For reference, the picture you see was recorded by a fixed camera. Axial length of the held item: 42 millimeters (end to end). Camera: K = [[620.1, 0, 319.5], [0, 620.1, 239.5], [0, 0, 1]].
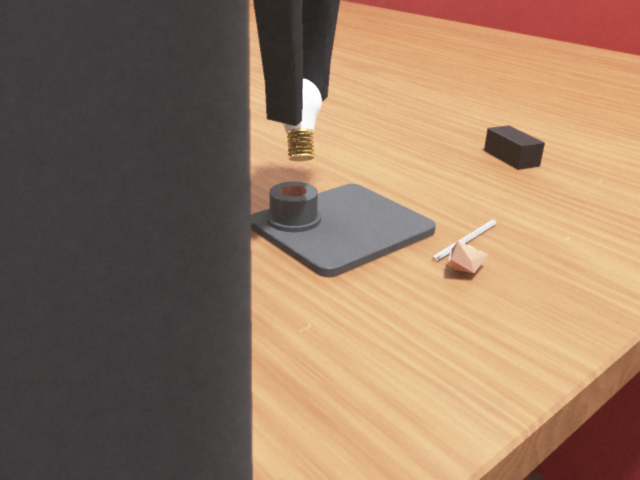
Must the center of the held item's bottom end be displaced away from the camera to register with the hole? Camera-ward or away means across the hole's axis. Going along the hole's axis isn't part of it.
yes

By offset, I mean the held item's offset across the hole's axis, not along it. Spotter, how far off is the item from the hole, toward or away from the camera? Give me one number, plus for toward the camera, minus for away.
+18.2 mm

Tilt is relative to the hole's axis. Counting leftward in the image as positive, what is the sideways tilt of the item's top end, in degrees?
4.1°

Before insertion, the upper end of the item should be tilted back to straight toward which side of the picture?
Right

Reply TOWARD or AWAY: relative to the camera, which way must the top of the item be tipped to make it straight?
TOWARD

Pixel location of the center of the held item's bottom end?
(301, 158)

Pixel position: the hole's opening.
(293, 190)

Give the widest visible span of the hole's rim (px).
26

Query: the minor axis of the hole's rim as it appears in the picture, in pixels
11

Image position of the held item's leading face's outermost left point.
(288, 159)

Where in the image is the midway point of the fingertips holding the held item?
(298, 107)

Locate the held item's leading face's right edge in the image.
(314, 157)

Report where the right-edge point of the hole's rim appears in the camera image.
(306, 191)

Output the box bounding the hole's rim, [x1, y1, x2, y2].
[280, 185, 306, 196]

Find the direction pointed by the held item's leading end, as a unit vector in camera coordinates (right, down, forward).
[0.07, 0.99, -0.09]

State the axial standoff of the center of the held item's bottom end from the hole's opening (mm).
26.3

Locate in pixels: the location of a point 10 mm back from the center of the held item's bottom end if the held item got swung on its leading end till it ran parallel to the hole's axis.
(301, 140)

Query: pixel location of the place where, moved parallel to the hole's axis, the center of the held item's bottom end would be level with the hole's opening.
(301, 205)

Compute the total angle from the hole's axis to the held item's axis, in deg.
34.2
